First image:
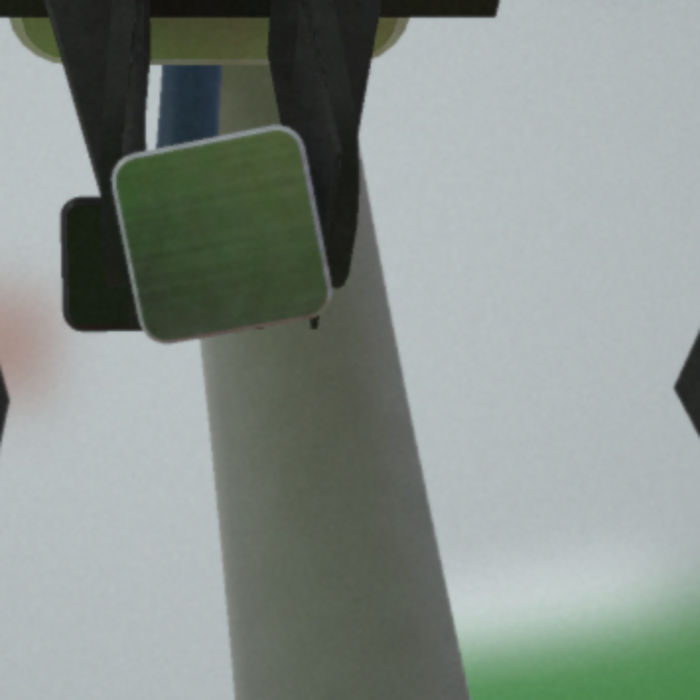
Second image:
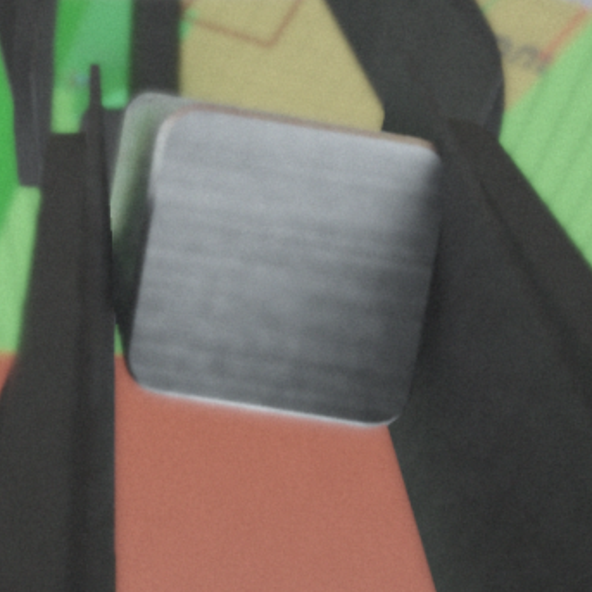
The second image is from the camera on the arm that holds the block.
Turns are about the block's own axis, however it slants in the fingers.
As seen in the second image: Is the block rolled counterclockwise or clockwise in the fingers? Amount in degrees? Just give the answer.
12° clockwise

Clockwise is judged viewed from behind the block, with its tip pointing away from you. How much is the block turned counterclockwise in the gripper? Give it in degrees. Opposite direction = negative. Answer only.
-12
